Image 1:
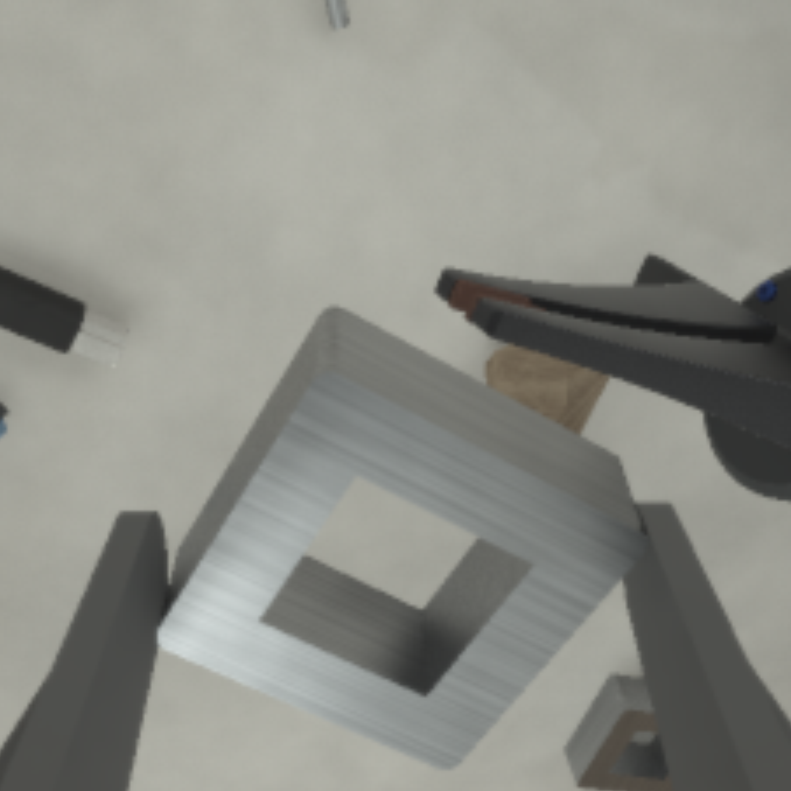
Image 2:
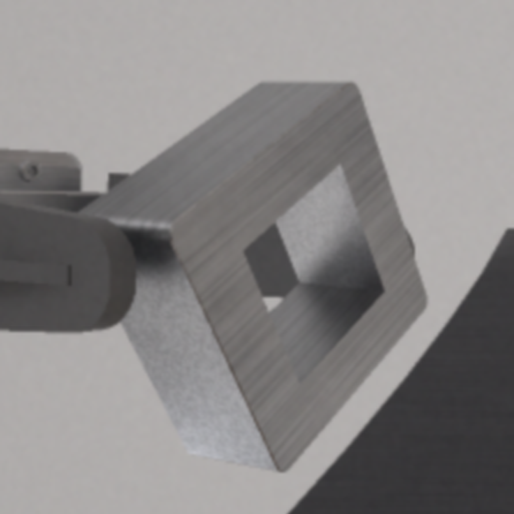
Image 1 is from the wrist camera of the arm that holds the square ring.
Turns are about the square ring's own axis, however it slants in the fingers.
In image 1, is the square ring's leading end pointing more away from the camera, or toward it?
Away
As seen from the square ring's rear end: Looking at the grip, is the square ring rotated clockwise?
Yes
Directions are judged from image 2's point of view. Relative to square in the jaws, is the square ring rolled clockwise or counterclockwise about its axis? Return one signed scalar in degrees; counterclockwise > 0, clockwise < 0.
32
